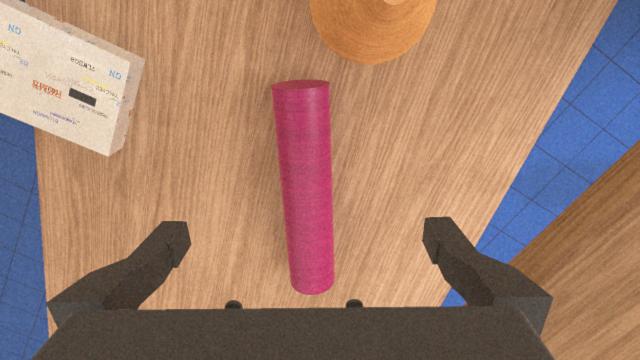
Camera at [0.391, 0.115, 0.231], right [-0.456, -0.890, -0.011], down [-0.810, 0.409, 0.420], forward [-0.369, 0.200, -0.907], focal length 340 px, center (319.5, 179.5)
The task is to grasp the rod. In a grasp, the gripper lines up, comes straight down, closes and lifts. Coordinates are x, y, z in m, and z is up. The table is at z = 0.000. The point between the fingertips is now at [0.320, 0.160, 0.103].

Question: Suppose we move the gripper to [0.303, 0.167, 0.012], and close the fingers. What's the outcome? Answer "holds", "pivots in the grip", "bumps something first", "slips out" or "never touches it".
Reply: holds

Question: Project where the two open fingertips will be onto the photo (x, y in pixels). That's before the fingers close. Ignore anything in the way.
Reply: [240, 182] and [387, 179]

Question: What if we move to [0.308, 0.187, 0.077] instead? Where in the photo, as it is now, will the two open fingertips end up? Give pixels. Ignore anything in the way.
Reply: [179, 240] and [370, 237]

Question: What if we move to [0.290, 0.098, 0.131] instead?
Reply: [347, 271] and [634, 268]

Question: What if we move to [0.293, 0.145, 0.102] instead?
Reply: [248, 263] and [472, 260]

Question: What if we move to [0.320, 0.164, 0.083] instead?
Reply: [197, 213] and [405, 209]

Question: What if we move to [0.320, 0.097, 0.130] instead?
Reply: [311, 206] and [624, 201]

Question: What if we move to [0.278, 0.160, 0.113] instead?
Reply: [235, 312] and [460, 310]

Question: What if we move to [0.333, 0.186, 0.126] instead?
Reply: [94, 263] and [362, 260]

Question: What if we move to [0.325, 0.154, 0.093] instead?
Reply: [201, 207] and [427, 203]
